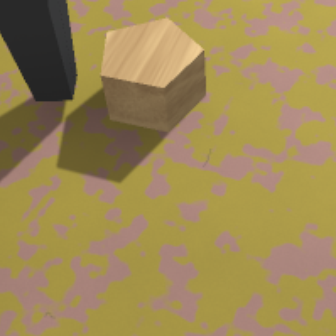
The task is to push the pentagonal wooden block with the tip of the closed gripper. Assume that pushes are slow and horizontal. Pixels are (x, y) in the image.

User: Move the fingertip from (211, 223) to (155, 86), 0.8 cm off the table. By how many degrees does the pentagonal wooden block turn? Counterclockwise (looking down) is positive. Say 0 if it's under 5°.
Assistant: 0
